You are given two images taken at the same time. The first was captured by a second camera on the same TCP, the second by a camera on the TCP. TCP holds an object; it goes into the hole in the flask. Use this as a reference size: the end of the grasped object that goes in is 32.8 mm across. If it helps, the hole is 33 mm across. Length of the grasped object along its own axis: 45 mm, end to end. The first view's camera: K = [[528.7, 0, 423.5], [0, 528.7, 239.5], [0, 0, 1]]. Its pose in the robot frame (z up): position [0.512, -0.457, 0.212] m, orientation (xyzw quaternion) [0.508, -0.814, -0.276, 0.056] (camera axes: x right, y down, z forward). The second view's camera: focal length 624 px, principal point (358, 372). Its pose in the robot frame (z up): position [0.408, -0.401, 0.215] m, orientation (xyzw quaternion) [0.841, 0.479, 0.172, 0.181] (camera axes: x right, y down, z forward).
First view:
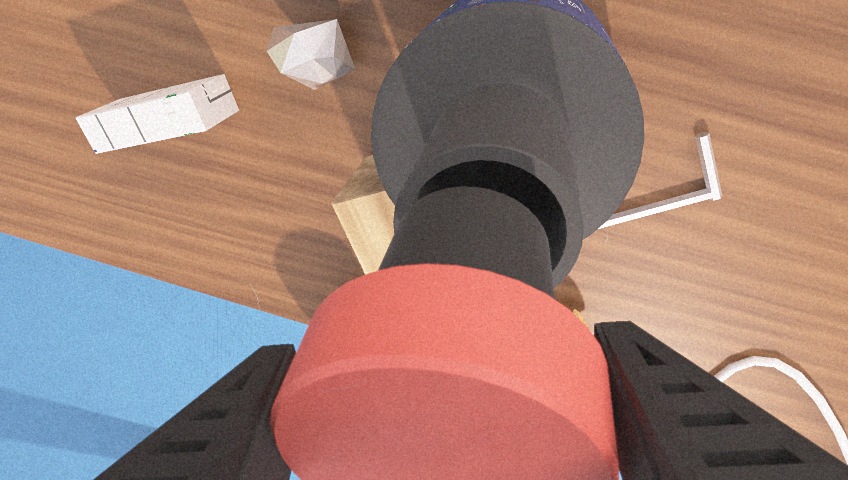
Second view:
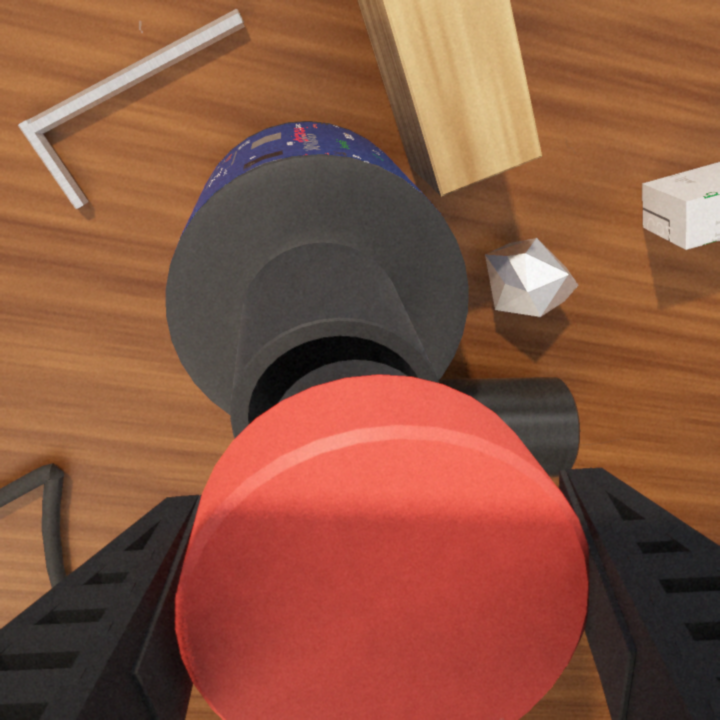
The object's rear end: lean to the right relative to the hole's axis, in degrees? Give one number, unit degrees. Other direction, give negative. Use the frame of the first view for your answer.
2.1
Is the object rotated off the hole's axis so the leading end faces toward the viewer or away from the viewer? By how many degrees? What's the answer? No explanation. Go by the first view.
Toward, 8.5°
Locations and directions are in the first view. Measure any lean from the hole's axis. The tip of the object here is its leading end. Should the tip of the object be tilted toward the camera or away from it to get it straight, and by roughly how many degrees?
Away from the camera, 8.5°
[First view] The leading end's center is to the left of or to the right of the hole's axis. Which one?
Left
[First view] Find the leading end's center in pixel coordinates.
(470, 250)
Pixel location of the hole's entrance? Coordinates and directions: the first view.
(484, 234)
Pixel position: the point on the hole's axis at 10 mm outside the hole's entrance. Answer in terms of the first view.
(480, 260)
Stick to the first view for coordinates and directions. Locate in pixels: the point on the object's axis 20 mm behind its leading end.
(458, 328)
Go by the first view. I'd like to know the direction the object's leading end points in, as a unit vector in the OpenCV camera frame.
[0.17, -0.63, 0.76]
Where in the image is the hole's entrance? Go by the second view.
(337, 416)
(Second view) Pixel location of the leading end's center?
(353, 441)
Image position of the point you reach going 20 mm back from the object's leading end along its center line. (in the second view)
(366, 501)
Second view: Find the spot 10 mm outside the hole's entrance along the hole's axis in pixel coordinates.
(343, 447)
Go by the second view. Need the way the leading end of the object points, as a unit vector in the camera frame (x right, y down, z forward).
[-0.10, -0.33, 0.94]
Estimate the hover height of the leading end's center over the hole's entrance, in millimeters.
7.7 mm
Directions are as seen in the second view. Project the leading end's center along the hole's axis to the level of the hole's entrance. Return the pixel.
(349, 417)
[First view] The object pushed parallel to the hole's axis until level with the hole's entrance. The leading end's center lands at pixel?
(474, 231)
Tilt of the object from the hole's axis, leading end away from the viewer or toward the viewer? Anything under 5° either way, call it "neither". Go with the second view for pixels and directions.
Away
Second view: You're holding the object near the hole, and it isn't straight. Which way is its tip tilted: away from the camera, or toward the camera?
away
